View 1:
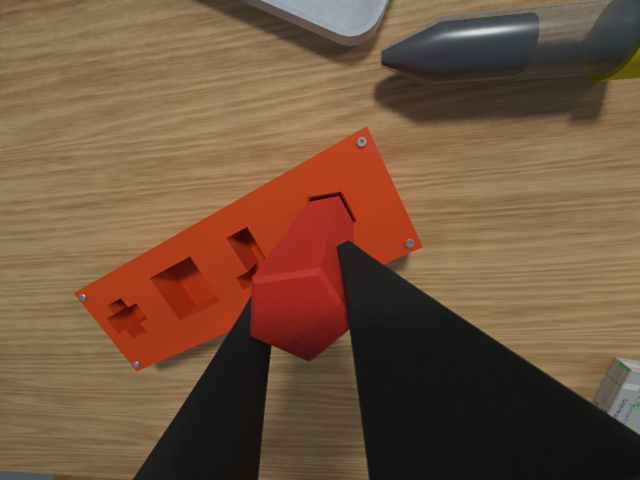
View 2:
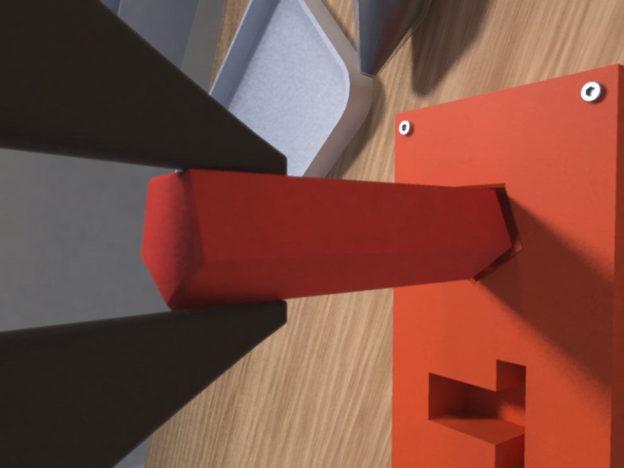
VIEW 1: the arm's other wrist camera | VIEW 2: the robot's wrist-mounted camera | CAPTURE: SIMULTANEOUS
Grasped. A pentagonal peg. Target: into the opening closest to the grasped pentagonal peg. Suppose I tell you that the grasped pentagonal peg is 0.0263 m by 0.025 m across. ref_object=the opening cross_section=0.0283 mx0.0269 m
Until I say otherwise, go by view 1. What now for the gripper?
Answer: It's lined up and straight, so guide it straight in.
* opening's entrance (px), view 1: [328, 217]
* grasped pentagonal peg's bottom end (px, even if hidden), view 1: [328, 218]
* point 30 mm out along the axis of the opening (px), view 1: [322, 232]
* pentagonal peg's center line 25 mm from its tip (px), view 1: [323, 232]
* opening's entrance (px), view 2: [475, 230]
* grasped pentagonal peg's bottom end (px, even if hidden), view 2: [472, 230]
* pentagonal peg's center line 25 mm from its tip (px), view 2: [413, 231]
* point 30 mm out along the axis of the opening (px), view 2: [402, 230]
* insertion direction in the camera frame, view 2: [0.81, -0.01, 0.59]
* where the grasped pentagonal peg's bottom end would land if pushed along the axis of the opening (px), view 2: [475, 230]
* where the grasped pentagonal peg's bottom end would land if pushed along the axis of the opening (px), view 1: [328, 217]
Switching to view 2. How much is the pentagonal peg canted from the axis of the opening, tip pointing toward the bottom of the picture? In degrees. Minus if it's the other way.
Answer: -0.6
